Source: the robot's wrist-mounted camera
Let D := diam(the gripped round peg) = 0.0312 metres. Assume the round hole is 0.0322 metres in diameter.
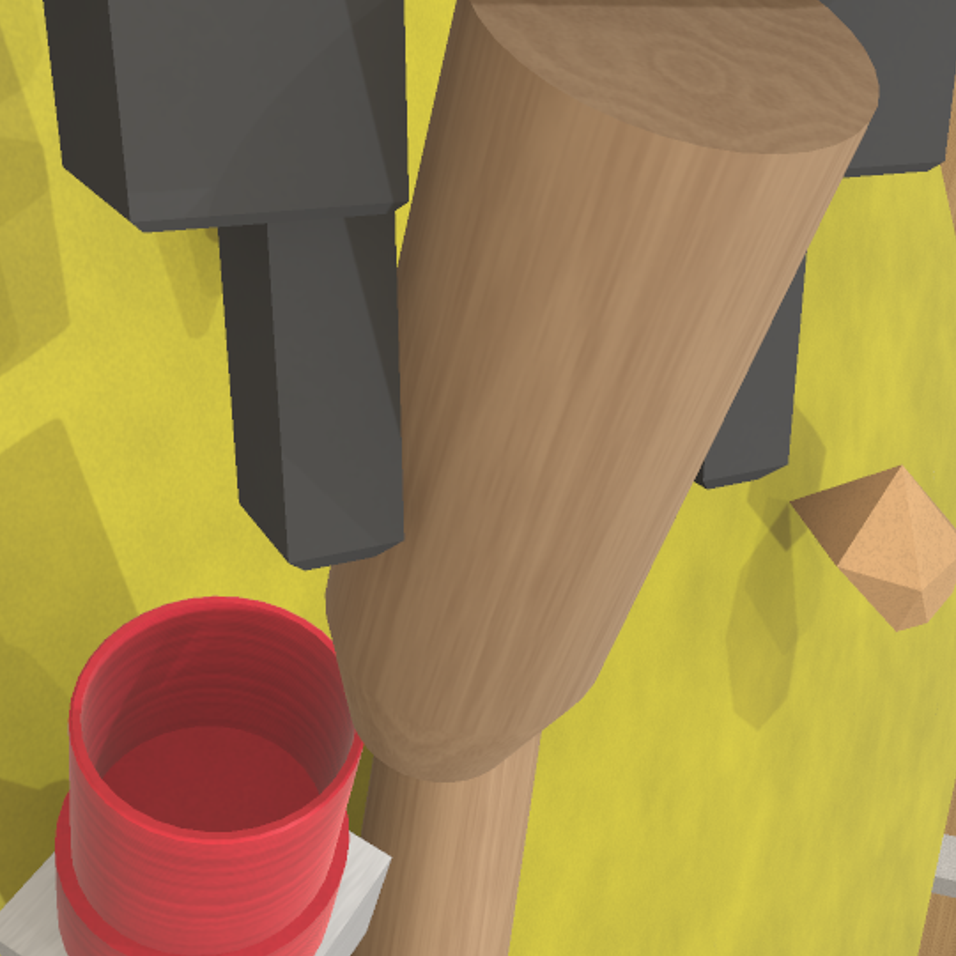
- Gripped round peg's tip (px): (436, 704)
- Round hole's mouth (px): (222, 710)
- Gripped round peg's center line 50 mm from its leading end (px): (541, 406)
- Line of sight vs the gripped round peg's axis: 35°
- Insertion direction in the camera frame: [-0.26, 0.66, 0.71]
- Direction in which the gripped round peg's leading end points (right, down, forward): [-0.27, 0.66, 0.70]
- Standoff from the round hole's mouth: 10.2 mm
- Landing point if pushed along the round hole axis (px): (421, 749)
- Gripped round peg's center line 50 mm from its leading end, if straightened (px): (535, 408)

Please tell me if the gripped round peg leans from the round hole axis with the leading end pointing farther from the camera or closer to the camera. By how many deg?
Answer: 0°

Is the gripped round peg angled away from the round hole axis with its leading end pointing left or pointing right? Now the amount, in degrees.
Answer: Left, 1°
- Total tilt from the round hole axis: 1°
